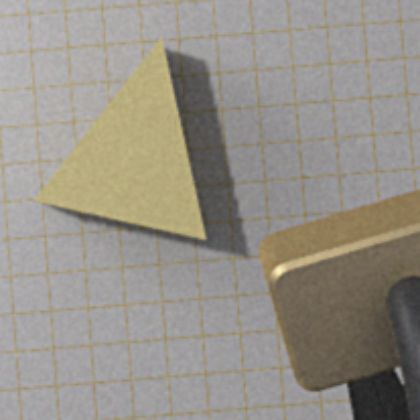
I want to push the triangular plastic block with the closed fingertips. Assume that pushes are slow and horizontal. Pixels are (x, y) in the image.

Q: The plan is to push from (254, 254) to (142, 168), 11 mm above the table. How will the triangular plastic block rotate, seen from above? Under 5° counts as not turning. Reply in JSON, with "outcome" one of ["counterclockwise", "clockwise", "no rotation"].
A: {"outcome": "clockwise"}
